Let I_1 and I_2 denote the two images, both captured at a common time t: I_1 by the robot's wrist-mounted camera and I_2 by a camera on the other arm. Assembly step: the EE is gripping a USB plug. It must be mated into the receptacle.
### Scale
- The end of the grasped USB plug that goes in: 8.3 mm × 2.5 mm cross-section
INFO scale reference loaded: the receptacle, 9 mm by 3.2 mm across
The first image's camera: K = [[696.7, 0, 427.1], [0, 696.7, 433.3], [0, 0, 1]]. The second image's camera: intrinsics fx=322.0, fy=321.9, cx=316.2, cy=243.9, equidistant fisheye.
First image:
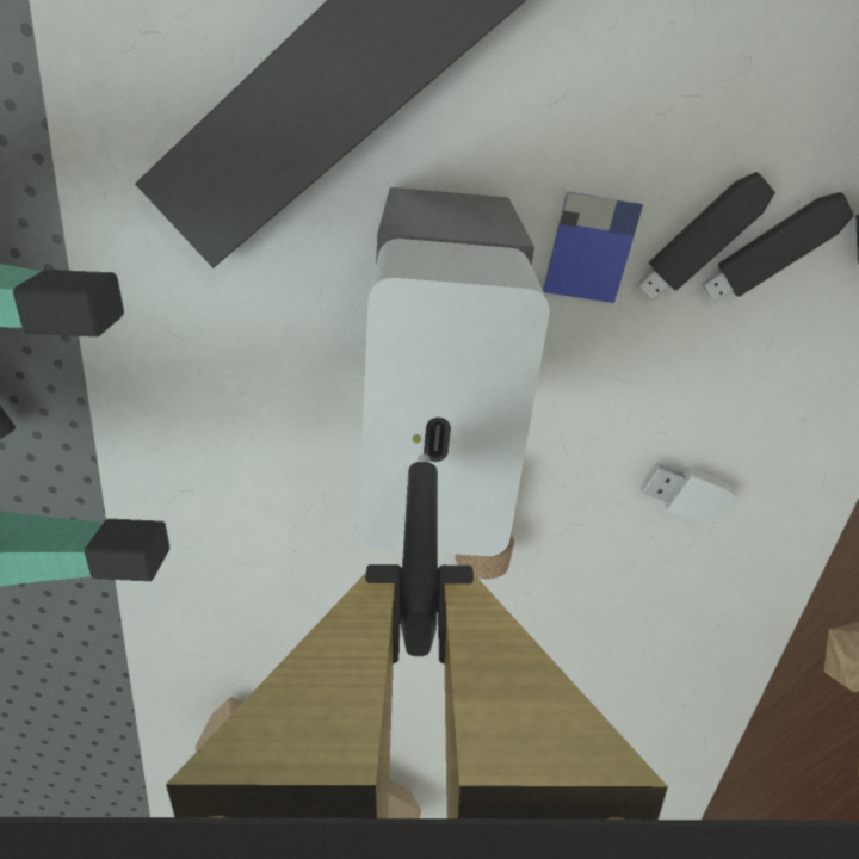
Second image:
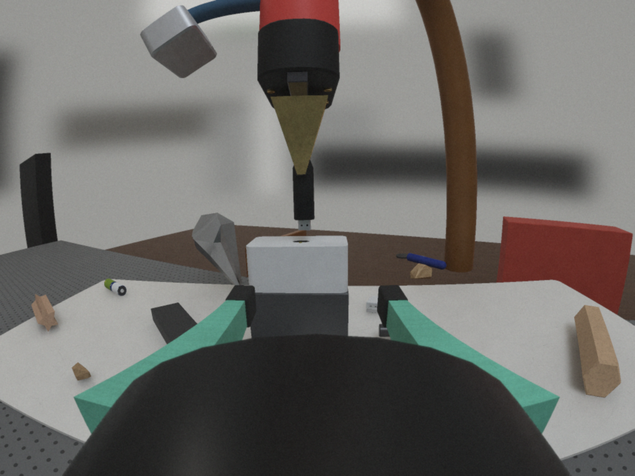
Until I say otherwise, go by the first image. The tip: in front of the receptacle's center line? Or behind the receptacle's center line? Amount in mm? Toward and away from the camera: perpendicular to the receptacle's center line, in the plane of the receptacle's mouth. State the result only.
2.6 mm behind
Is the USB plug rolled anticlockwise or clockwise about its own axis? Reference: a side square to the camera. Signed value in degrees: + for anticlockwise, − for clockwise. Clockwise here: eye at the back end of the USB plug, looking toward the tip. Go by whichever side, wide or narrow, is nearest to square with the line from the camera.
1
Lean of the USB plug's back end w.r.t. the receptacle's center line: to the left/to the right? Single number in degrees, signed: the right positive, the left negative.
-1
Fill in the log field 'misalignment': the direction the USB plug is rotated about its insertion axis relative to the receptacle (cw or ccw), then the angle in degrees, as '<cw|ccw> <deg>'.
ccw 4
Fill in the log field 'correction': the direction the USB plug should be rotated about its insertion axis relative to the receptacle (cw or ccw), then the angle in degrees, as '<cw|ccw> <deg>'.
cw 4
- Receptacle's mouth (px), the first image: (437, 439)
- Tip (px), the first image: (423, 470)
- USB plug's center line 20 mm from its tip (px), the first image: (421, 528)
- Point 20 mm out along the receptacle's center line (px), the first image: (438, 491)
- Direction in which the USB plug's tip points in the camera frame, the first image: [0.01, -0.49, 0.87]
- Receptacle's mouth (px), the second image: (301, 241)
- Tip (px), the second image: (304, 230)
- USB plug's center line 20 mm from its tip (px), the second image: (303, 199)
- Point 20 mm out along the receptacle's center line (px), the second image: (300, 211)
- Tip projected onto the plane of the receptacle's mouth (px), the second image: (304, 242)
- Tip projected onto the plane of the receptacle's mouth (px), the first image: (423, 450)
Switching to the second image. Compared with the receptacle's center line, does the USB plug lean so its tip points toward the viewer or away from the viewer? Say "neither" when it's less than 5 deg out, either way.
neither
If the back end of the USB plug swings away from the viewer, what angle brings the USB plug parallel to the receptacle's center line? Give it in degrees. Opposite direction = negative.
1
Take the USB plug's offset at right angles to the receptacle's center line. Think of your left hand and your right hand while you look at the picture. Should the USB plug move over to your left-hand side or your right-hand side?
It should move over to the left-hand side.
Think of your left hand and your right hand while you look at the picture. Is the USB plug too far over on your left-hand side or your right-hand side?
It's too far over on the right-hand side.
